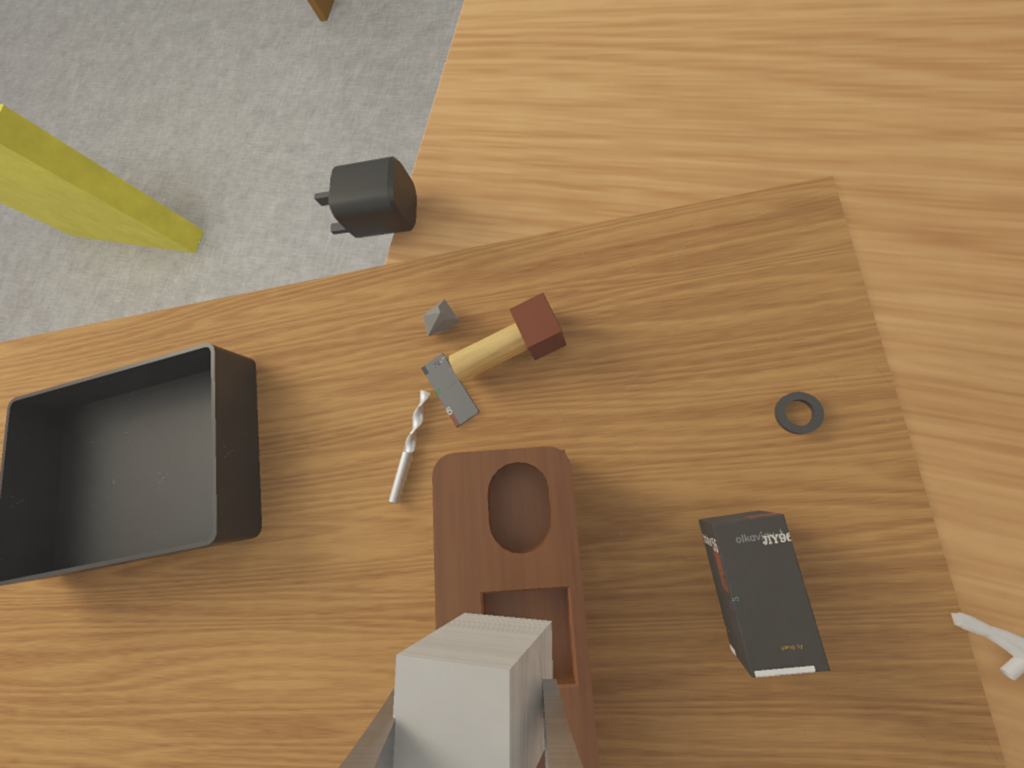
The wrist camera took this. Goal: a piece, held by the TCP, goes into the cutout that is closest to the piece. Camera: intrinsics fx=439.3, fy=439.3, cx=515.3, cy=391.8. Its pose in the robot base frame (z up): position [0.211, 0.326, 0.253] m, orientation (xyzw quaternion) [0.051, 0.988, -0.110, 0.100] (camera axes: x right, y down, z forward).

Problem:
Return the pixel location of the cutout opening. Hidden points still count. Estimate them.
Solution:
[528, 638]

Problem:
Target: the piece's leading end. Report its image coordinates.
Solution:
[506, 668]

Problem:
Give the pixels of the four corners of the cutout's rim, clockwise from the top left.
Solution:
[482, 594], [567, 588], [576, 684], [486, 690]

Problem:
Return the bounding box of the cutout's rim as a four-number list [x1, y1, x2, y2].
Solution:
[482, 588, 576, 690]

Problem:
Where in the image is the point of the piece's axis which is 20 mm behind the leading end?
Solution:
[485, 692]

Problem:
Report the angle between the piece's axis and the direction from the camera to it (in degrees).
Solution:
27.3

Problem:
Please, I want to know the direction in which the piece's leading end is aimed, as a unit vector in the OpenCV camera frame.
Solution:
[0.31, 0.21, 0.93]

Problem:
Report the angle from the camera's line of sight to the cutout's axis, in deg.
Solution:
16.3

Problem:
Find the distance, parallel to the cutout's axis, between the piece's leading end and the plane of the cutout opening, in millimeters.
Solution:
37 mm

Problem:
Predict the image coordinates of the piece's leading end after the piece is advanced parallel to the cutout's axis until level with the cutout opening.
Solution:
[510, 635]

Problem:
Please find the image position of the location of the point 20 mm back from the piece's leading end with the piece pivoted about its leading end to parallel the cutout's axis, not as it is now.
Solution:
[503, 693]

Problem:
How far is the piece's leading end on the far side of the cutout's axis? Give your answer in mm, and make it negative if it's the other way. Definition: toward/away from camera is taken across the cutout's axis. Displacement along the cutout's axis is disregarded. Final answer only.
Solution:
-1

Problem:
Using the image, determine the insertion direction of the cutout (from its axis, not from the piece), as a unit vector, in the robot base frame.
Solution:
[0.19, 0.00, -0.98]

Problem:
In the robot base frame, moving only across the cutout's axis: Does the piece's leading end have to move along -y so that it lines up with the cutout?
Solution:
no

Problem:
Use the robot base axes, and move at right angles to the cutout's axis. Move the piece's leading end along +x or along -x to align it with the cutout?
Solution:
-x

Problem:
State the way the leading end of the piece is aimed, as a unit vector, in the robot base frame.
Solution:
[-0.11, 0.02, -0.99]

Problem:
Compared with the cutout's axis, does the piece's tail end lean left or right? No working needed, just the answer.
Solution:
left

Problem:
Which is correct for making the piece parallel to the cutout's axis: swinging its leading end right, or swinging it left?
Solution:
left

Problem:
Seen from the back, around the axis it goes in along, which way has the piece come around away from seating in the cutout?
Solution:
Clockwise

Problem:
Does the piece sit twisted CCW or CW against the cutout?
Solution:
It sits twisted 3.8° CW.

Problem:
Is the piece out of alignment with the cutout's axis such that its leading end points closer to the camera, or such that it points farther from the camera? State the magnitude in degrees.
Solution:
1.3° closer
